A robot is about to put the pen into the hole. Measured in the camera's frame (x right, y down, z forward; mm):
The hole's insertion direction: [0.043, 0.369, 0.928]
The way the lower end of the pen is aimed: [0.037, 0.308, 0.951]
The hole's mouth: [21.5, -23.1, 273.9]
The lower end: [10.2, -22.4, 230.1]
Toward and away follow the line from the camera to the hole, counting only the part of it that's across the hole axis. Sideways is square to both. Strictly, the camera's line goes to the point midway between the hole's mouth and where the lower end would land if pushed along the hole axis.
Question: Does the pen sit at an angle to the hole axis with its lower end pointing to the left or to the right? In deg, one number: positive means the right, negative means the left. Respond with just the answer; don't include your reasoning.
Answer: -0.5
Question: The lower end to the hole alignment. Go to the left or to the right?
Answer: right
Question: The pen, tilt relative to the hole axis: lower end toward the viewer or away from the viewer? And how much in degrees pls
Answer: away, 3.7 degrees
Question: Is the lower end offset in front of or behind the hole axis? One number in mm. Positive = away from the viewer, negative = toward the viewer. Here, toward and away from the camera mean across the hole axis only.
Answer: -17.3
